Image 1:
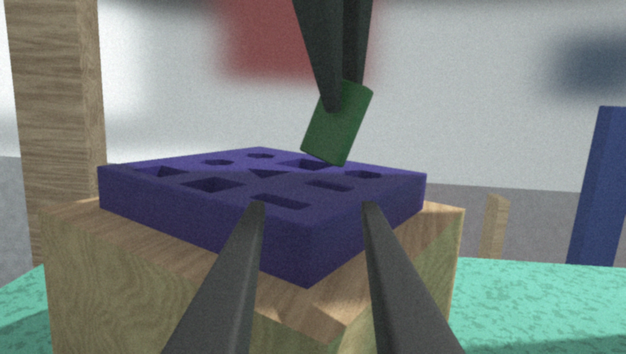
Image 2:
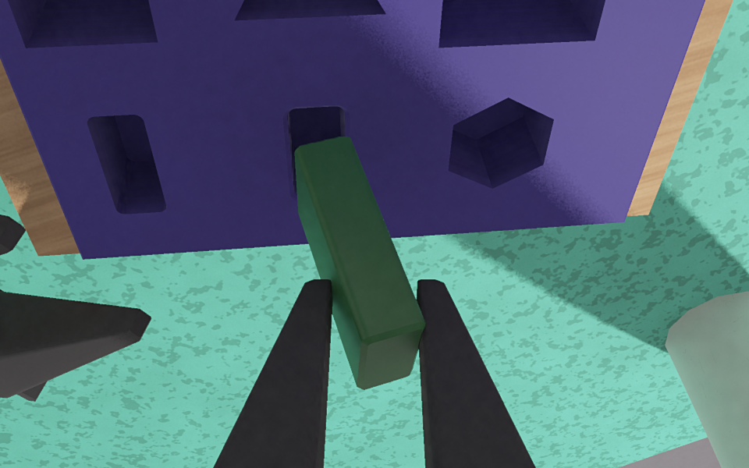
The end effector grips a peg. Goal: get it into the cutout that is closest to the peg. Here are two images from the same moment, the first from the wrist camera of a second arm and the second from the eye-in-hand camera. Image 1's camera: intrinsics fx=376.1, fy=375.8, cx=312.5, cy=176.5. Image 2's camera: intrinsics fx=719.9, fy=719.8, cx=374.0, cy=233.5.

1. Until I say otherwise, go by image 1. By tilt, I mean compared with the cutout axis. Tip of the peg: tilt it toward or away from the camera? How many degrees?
Away, 4°

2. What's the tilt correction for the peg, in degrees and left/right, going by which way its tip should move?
18° right

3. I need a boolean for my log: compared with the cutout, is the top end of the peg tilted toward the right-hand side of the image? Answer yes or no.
yes

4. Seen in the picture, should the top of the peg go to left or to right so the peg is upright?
left

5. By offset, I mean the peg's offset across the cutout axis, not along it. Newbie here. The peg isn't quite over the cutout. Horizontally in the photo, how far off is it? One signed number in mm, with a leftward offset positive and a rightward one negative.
+5 mm

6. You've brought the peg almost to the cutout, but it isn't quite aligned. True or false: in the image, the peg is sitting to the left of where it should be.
True

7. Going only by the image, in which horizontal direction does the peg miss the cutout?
Leftward

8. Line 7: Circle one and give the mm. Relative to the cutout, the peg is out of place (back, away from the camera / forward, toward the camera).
Back, away from the camera, 3 mm

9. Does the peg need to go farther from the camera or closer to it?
Closer to the camera, by 3 mm.
